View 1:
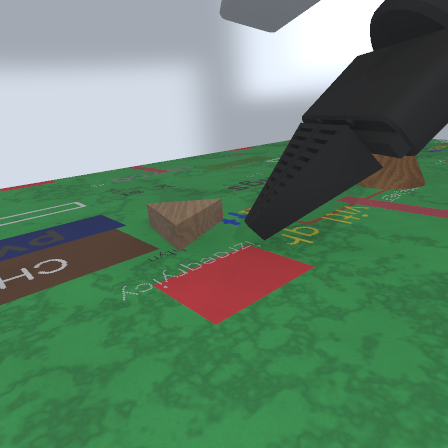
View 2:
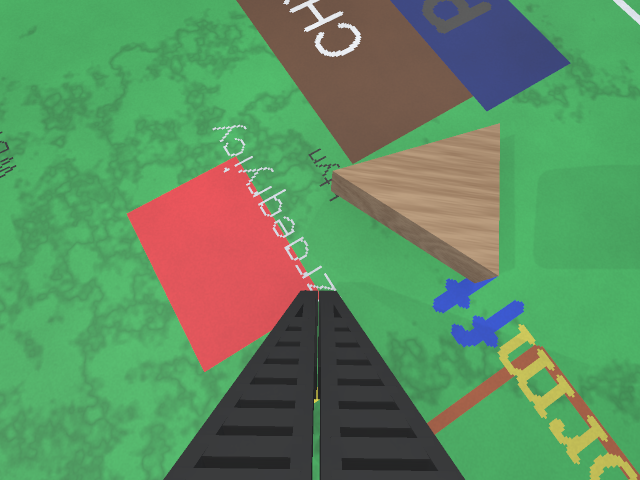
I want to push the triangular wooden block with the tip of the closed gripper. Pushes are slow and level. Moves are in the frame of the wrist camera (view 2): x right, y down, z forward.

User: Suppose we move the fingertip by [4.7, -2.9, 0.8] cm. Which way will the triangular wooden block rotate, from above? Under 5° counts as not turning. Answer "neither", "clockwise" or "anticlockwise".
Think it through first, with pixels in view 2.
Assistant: The push goes from [318, 306] to [460, 214].
In view 2, it goes mostly right.
The center of mass is at [434, 196].
The push's line passes below the center of mass.
Pushing right, below the center of mass, turns it counterclockwise.
Answer: anticlockwise
